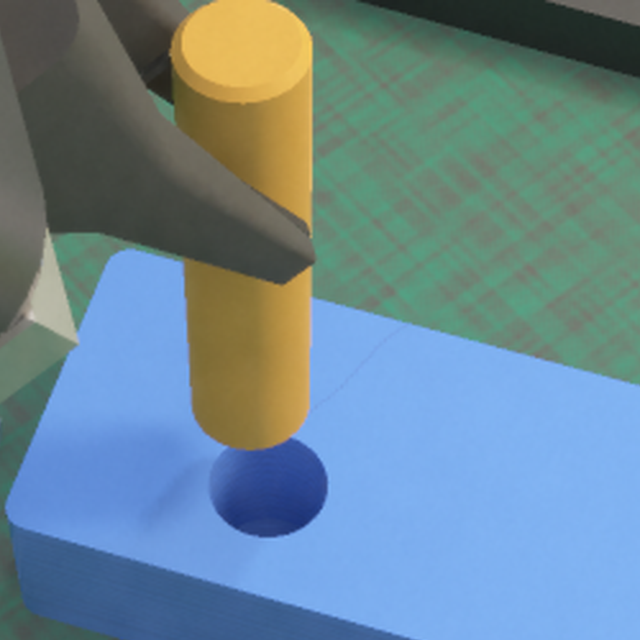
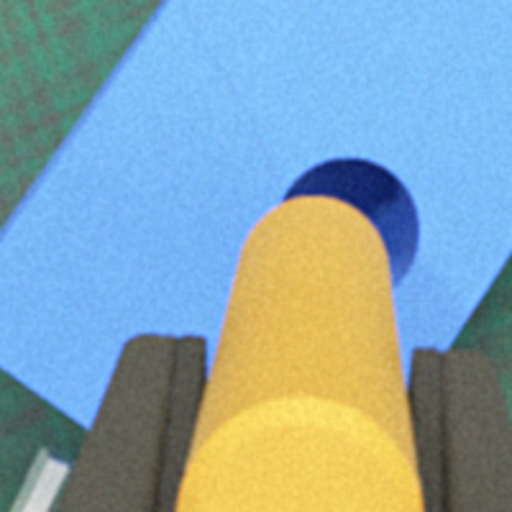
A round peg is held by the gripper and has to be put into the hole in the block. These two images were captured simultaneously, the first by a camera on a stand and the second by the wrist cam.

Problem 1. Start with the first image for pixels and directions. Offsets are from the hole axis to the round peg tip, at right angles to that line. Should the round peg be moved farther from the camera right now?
No
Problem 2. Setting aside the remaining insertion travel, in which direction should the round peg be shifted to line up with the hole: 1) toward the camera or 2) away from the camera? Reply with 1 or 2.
1
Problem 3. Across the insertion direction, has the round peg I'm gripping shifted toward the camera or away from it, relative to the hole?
It has shifted away from the camera.
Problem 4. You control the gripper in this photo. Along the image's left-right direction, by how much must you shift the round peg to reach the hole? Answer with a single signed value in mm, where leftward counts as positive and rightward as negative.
-2 mm
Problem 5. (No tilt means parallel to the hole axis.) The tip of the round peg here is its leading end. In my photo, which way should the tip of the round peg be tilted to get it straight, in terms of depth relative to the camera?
Away from the camera
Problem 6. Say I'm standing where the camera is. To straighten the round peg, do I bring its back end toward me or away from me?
Toward
